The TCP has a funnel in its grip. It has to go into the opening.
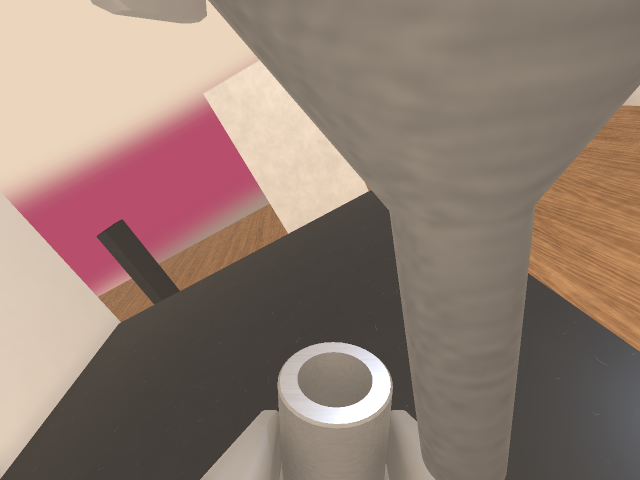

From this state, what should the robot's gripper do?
Swing the funnel's back end 9 deg to the right, pivoting on its tip. Shift the funnel 17.4 mm to the left and 15.4 mm further from the camera. Then slide it straight in.
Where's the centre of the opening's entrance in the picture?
(334, 377)
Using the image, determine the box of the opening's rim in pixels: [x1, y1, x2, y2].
[297, 352, 372, 407]
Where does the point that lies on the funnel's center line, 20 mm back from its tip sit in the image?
(459, 298)
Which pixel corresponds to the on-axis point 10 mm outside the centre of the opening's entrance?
(335, 327)
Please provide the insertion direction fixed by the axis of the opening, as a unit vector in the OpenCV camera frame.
[0.00, 0.94, 0.35]
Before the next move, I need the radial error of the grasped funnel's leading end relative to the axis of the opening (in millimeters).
23.3 mm
